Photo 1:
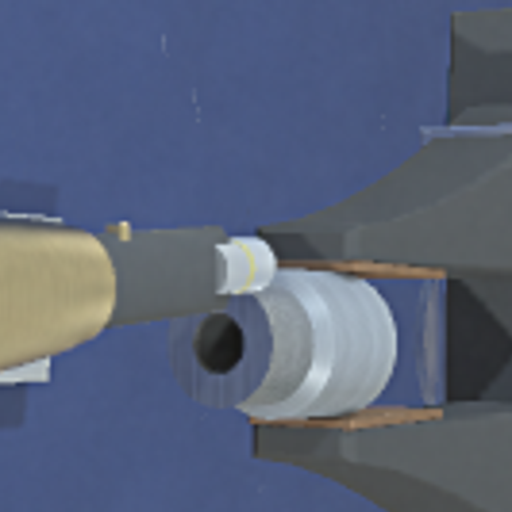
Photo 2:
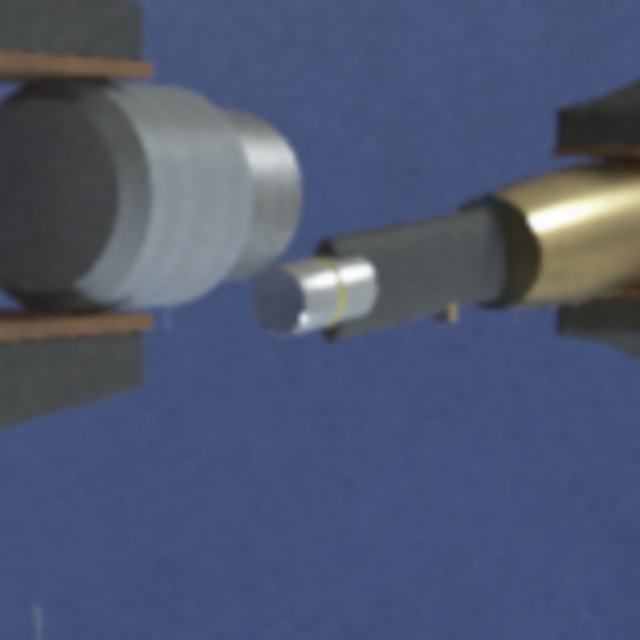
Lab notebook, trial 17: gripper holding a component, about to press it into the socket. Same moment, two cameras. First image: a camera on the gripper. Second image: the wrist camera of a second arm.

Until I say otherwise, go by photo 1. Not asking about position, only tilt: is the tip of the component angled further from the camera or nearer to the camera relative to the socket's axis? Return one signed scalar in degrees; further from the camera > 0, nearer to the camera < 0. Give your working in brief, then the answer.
Tip at [252, 264]
30 mm back along its center line: [88, 282]
If it were straight, that would be at [64, 253]
The difference has a component of 23.2 px nearer to the camera
At about 8.54 px/mm, that's 23.2 / 8.54 = 2.7 mm
Its tail end leans asin(2.7 / 30) = 5° that way, so its tip points further from the camera
Final answer: 5
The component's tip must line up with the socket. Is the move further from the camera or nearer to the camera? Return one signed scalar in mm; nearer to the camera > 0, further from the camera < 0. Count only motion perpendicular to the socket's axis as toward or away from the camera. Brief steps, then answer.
Photo 1: tip at [252, 264], socket at [218, 343]
Photo 2: tip at [278, 301], socket at [227, 195]
Let g be the gap along the axis, d the offset away from photo 1's camera, and s the offset downward in photo 1
s ≈ -8.4 mm
In photo 1 it looks -3.5 mm out along the axis: 0.58 g + 0.82 d + 0.03 s = -3.5
In photo 2 it looks 4.0 mm out along the axis: 0.54 g - 0.84 d - 0.01 s = 4.0
Solving: g = 0.5 mm, d = -4.3 mm
Final answer: -4.3
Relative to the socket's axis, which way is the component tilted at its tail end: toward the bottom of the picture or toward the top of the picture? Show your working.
Tip at [252, 264]
30 mm back along its center line: [88, 282]
If it were straight, that would be at [64, 253]
The difference has a component of 29.0 px toward the bottom of the picture
At about 11.04 px/mm, that's 29.0 / 11.04 = 2.6 mm
Its tail end leans asin(2.6 / 30) = 5° that way, so its tip points toward the top of the picture
Final answer: down
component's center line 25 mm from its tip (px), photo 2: [442, 264]
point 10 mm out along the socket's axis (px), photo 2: [291, 195]
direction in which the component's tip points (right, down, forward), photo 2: [-0.58, 0.09, -0.81]
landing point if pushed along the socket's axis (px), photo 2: [275, 301]
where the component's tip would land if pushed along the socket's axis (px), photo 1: [255, 264]
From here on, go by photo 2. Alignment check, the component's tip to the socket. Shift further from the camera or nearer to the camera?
further
